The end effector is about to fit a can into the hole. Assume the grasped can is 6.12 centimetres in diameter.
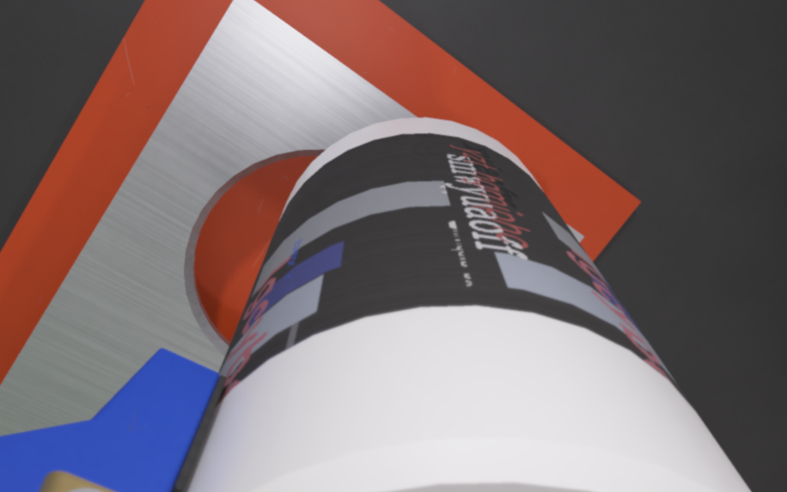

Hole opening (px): (315,275)
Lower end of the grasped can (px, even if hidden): (414,248)
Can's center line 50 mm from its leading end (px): (428,382)
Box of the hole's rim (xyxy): [193, 157, 432, 378]
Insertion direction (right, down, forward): [-0.14, -0.33, 0.93]
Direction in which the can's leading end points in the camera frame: [0.01, -0.40, 0.92]
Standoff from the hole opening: 20.2 mm
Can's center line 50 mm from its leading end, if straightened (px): (478,361)
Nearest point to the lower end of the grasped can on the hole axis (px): (320,309)
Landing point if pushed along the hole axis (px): (398,221)
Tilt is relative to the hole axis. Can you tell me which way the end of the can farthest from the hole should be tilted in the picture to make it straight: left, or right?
Right
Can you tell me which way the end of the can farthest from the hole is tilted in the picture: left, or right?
Left
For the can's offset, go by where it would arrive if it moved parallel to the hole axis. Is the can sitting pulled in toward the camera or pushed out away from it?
Pulled in toward the camera, 6.9 mm.
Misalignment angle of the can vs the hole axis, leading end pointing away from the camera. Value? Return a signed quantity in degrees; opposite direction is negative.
-1
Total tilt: 10°
